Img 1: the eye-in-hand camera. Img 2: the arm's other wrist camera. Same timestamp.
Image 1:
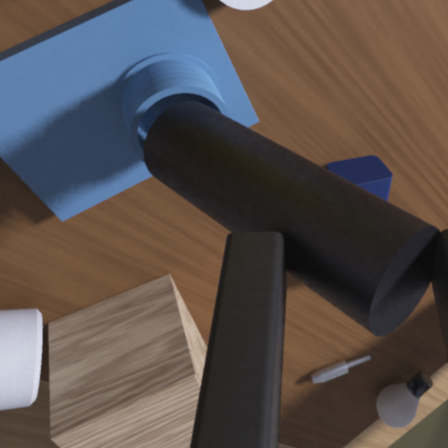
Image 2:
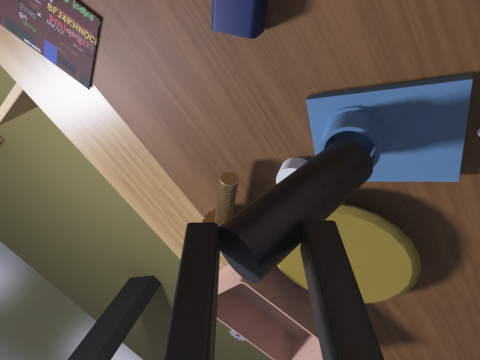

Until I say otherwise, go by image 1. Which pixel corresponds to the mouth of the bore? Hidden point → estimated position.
(182, 131)
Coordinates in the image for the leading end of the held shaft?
(182, 142)
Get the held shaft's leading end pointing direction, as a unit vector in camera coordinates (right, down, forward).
[-0.73, -0.37, 0.57]
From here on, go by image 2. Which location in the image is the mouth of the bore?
(348, 152)
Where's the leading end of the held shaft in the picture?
(349, 161)
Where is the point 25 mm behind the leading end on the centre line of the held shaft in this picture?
(323, 183)
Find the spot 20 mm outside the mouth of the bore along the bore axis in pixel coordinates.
(344, 172)
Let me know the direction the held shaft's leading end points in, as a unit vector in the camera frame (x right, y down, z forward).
[0.72, -0.48, 0.51]
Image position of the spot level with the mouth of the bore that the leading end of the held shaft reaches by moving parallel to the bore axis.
(350, 154)
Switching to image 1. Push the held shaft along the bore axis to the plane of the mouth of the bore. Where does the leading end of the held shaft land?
(178, 129)
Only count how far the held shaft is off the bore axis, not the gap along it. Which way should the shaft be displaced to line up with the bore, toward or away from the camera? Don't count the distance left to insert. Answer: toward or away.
away
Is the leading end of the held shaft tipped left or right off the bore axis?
Left
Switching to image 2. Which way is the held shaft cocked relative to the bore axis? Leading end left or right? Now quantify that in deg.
24° right
